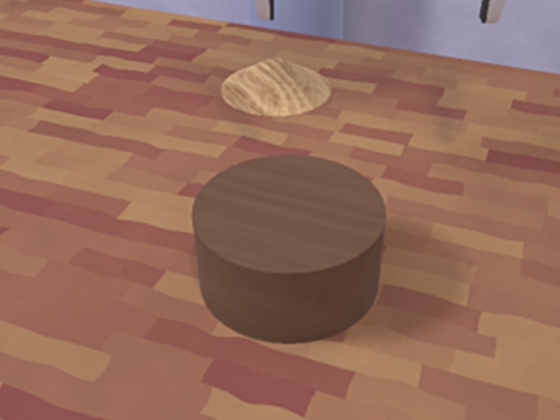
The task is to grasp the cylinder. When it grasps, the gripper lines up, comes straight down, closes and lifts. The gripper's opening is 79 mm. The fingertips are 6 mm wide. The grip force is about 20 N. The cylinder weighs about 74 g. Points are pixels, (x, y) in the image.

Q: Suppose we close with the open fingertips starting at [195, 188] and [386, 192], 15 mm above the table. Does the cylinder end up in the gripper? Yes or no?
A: No
